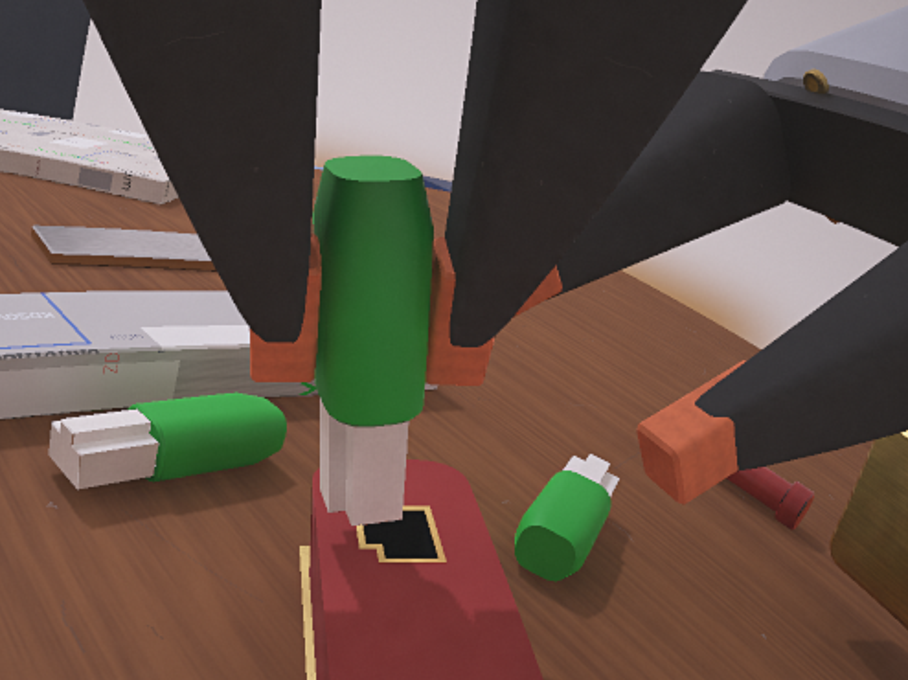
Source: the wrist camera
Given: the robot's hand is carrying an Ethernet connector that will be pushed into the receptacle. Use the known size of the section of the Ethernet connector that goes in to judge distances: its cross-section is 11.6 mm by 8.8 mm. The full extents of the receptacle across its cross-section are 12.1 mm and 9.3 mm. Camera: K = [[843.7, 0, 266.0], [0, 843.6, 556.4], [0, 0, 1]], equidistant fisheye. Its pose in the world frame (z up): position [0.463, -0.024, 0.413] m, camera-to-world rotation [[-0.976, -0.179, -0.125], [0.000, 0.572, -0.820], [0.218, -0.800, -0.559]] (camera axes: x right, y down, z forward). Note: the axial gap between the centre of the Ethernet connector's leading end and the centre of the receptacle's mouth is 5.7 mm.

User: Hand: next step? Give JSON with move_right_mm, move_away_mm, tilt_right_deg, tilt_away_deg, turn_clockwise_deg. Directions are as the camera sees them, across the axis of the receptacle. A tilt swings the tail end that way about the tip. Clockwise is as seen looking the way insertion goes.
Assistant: {"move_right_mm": 5.8, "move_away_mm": 1.0, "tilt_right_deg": 1, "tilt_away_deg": 6, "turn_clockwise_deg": 9}

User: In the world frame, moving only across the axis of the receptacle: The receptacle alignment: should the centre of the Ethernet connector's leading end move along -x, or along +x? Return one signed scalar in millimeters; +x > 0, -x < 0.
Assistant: -5.8

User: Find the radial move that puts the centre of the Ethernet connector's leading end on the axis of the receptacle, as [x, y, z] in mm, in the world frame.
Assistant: [-5.8, -0.1, 1.3]

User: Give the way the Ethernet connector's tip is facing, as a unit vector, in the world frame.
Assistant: [-0.26, -0.10, -0.96]
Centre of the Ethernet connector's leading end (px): (365, 497)
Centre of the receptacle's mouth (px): (405, 533)
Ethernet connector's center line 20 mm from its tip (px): (369, 361)
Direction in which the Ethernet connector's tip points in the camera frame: [0.04, 0.76, 0.65]
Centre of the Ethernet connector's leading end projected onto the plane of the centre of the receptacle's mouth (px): (362, 533)
